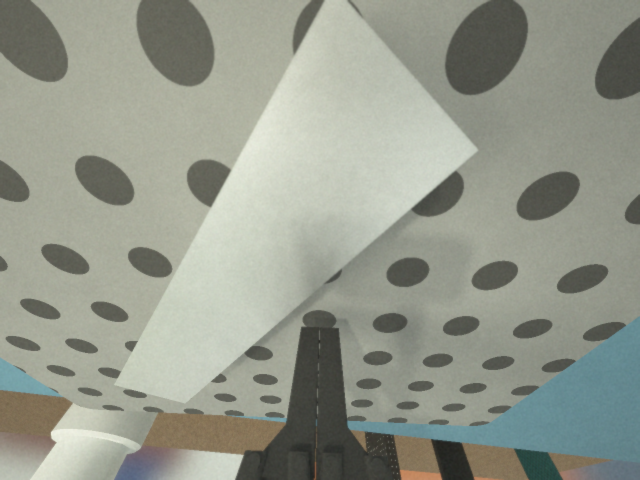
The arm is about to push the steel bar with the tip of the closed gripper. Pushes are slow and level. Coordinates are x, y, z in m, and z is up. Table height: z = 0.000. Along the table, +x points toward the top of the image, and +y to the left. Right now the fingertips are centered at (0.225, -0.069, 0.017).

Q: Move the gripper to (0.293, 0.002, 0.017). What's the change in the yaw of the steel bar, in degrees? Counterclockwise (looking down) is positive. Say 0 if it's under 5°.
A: 36
